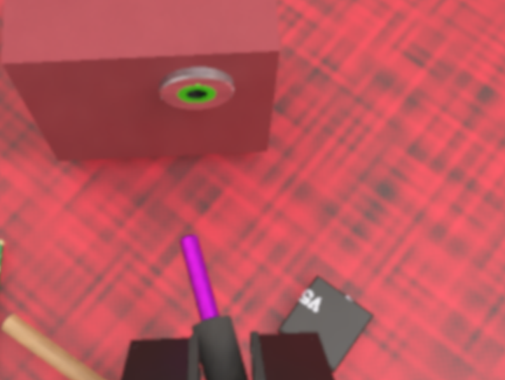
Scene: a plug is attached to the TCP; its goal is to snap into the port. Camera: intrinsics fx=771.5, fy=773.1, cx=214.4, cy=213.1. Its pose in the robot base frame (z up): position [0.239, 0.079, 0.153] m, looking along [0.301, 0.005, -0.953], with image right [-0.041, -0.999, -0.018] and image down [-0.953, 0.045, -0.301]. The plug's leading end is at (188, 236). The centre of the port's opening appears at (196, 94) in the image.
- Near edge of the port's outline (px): (196, 89)
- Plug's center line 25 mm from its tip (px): (220, 357)
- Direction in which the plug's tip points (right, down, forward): [-0.26, -0.92, 0.30]
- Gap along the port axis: 31.5 mm
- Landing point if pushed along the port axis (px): (183, 95)
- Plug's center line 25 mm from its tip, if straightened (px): (192, 361)
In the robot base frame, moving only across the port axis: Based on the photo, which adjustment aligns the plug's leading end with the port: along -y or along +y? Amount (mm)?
-y, 2.9 mm
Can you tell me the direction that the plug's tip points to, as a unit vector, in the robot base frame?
[0.97, 0.22, -0.01]
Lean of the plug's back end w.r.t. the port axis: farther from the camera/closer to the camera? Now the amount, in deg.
Closer, 1°
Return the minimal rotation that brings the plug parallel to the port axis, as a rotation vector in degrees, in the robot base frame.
[0, -1, -13]
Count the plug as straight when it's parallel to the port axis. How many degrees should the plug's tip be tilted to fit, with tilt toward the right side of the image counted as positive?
13°
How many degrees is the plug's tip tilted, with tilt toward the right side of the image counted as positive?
-13°
